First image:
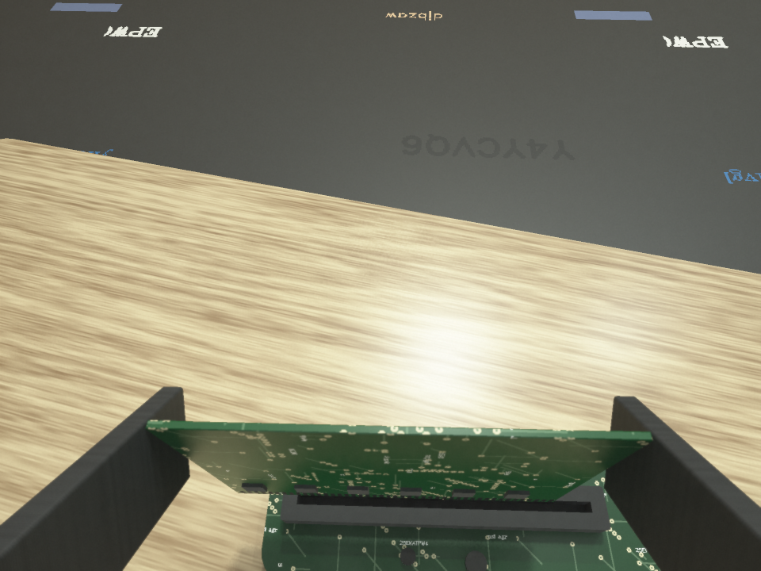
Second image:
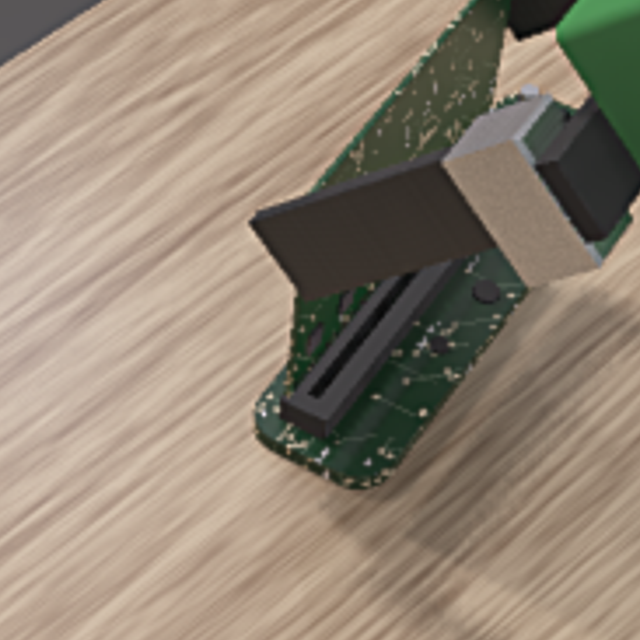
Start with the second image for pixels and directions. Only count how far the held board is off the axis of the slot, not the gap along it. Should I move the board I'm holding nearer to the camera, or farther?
I should move it farther.

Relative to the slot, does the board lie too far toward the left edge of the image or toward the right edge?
It lies too far toward the left edge.

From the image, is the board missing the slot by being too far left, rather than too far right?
Yes
